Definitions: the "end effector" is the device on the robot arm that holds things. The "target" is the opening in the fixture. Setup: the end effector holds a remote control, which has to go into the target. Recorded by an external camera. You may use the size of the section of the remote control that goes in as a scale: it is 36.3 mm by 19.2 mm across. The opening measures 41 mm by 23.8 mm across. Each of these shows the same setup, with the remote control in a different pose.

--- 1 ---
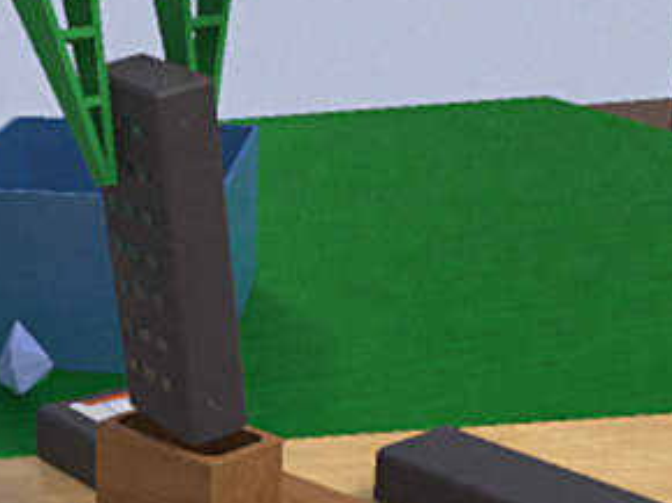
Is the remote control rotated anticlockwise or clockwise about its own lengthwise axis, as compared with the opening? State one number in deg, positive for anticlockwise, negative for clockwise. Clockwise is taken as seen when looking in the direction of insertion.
-13

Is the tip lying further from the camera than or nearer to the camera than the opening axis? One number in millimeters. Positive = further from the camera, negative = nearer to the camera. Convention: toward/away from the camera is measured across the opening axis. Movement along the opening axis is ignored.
-0.4

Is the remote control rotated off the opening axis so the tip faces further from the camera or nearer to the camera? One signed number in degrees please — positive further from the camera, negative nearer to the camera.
7

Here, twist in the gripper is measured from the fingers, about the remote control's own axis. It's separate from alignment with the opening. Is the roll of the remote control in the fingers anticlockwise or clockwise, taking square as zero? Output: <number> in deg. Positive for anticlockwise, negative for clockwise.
0

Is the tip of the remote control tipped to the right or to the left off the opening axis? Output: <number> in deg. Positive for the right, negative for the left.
7
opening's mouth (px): (188, 429)

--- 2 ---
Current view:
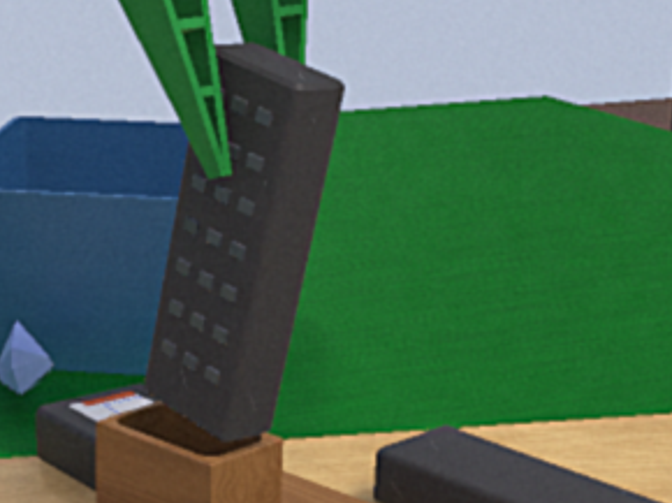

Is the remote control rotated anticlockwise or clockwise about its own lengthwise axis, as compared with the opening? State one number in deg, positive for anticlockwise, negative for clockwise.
-3

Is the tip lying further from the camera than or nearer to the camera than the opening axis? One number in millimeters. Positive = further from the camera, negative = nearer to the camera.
-4.3

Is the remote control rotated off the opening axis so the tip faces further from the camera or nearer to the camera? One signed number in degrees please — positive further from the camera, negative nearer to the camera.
4

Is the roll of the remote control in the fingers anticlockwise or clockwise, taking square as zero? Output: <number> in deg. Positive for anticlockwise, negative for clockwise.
-3

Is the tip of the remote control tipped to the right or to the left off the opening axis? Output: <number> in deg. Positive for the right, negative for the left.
-9
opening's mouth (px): (188, 429)

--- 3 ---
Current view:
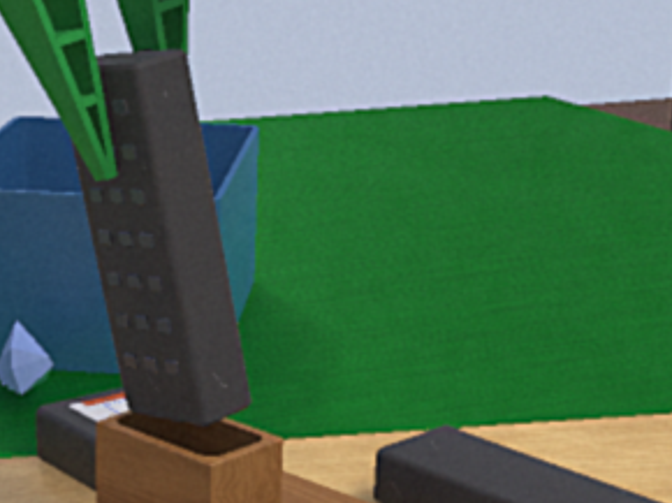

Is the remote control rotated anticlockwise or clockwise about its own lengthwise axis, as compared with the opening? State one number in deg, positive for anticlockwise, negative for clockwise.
-4

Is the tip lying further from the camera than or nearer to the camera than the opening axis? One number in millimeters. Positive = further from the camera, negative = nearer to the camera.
3.0

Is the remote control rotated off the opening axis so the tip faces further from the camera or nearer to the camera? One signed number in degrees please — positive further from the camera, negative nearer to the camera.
-2

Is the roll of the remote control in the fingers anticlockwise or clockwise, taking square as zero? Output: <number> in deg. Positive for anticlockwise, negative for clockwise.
-3

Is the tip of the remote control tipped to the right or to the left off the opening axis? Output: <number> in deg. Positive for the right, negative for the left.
11
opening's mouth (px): (188, 429)
